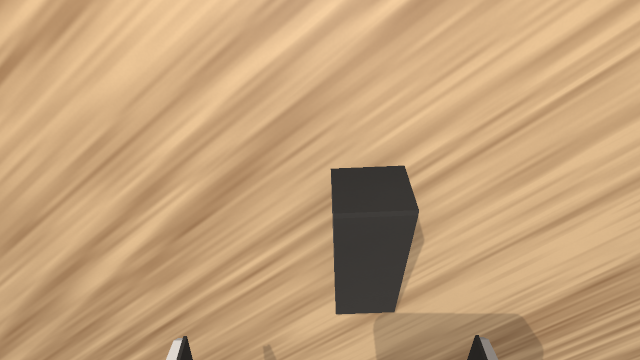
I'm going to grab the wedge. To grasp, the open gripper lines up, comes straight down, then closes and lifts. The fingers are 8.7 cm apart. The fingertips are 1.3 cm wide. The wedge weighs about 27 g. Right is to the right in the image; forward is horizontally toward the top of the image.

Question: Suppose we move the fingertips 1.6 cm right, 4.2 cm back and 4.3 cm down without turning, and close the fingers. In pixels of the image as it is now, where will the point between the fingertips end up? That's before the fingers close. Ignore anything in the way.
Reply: [363, 322]

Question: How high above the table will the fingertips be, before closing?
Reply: 0.7 cm

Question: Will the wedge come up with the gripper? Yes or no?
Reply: No
